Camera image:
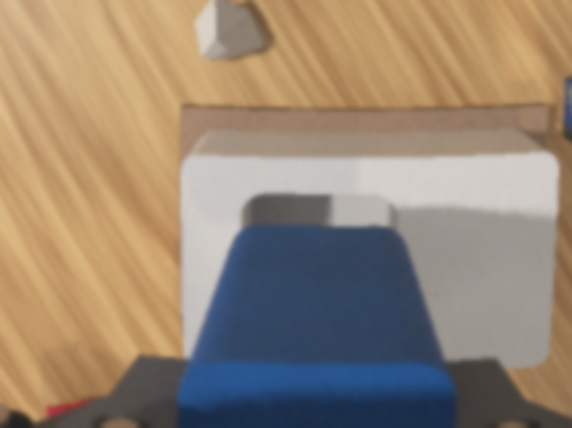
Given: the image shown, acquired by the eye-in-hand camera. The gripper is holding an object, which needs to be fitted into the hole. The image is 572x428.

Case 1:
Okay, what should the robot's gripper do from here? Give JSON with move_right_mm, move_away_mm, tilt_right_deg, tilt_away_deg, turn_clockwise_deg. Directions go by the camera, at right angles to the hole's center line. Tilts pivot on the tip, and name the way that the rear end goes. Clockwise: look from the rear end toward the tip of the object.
{"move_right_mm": 0.0, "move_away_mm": 0.0, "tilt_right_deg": 0, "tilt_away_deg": 0, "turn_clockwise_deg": 0}
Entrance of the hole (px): (318, 265)
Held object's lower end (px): (318, 305)
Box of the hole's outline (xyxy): [240, 191, 398, 333]
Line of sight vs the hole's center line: 19.0 deg
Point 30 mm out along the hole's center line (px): (317, 318)
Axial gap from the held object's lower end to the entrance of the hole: 23.3 mm
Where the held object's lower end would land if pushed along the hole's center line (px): (318, 266)
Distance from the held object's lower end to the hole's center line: 0.0 mm
